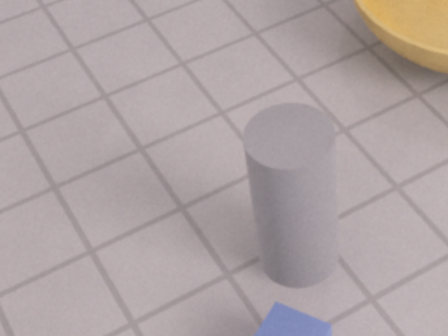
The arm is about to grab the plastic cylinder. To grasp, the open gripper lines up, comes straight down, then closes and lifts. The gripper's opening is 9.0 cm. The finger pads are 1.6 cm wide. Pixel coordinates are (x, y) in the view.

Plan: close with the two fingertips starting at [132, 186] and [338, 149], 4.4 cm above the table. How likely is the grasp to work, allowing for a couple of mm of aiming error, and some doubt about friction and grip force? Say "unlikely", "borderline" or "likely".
unlikely
